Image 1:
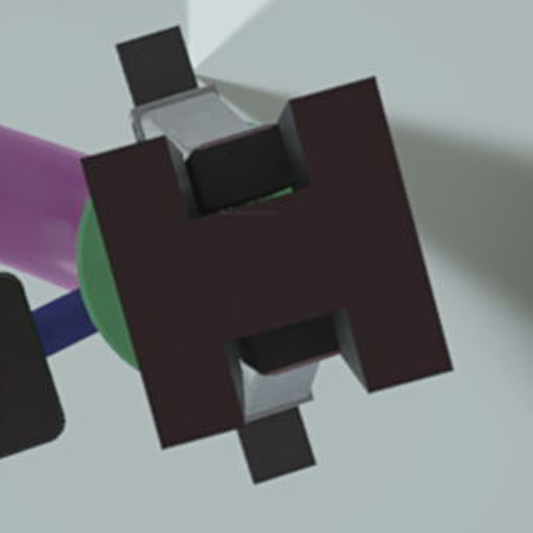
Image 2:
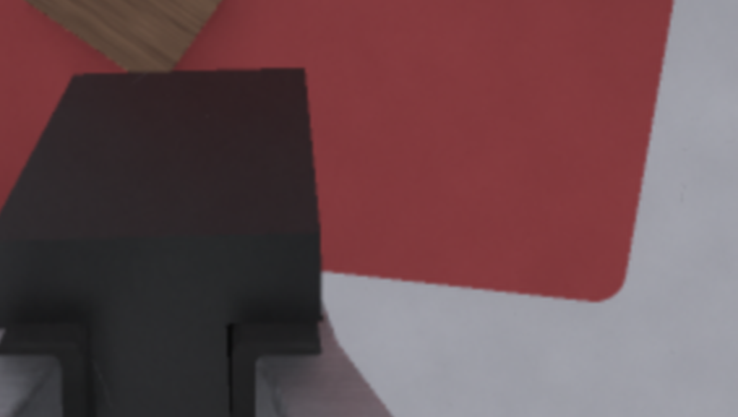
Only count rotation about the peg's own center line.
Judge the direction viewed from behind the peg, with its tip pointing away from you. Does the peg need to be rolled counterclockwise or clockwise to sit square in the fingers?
Clockwise
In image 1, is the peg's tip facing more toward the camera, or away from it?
Toward
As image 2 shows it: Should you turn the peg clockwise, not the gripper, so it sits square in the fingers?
Yes
